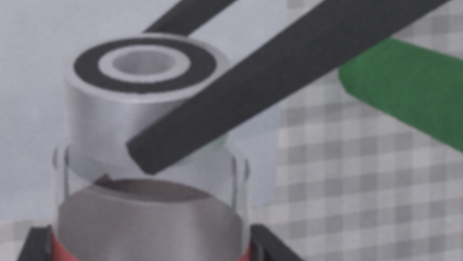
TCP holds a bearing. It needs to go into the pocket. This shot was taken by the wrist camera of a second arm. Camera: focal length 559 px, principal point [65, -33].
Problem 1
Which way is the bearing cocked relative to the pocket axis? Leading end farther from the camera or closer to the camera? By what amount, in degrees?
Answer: Farther, 9.1°
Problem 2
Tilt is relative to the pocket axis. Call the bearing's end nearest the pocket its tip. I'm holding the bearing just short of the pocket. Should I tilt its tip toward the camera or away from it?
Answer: Toward the camera.
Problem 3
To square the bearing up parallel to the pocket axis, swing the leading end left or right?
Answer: Left
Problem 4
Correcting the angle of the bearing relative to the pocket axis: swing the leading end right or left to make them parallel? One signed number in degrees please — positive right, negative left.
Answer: -2.6
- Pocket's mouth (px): [148, 155]
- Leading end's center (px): [146, 121]
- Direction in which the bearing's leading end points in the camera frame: [0.08, 0.97, 0.23]
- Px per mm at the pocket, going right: 4.0
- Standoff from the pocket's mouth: 7.4 mm
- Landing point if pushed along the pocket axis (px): [146, 149]
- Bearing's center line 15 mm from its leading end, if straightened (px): [146, 64]
